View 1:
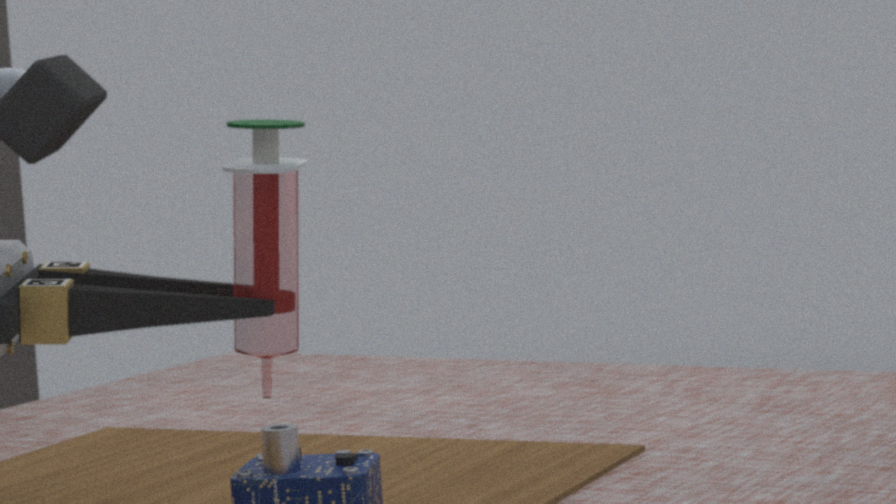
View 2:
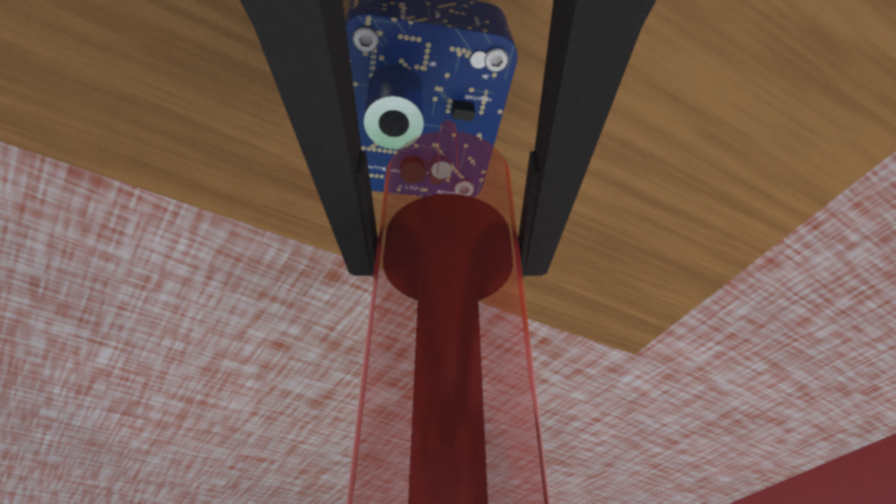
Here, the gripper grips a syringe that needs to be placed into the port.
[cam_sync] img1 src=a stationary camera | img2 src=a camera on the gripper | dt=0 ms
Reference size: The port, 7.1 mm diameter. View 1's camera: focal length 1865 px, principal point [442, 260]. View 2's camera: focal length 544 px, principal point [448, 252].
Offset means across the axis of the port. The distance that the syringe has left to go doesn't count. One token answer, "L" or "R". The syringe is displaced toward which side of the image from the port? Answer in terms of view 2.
R
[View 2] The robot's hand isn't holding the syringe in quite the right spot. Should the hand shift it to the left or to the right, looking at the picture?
It should shift it to the left.
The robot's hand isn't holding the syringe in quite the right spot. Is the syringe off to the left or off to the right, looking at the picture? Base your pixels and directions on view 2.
It's off to the right.
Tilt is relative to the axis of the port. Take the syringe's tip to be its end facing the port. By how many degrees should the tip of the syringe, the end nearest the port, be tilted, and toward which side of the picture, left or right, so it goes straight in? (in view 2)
3° to the left
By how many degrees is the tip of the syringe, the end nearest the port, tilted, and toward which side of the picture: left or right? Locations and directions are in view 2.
3° to the right
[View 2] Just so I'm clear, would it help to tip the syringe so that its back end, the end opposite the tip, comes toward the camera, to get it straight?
Yes
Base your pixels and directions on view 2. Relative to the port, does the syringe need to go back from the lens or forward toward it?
Back from the lens, 4.5 mm.
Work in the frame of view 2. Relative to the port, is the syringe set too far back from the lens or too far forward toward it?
Too far forward toward the lens, 4.5 mm.
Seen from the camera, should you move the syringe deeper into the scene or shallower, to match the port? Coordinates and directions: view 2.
Deeper
